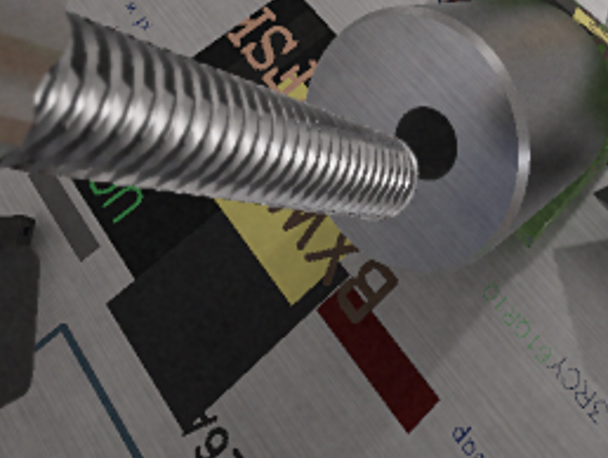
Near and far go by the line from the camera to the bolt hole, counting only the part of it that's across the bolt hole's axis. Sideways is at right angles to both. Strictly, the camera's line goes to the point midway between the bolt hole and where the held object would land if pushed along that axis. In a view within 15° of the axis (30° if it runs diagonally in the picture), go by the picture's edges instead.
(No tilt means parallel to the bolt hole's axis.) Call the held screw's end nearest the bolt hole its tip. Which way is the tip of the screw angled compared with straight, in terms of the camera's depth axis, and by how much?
Away from the camera, 15.5°
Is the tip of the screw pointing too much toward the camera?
No
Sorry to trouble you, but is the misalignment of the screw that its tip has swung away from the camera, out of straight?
Yes
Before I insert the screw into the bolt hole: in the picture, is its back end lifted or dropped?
Lifted
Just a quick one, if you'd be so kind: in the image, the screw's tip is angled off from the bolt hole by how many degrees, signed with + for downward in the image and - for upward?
+17.0°
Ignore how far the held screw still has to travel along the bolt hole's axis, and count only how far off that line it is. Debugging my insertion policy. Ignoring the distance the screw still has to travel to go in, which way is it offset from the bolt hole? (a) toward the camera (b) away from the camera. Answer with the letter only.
a
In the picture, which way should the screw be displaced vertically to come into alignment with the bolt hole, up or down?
Up
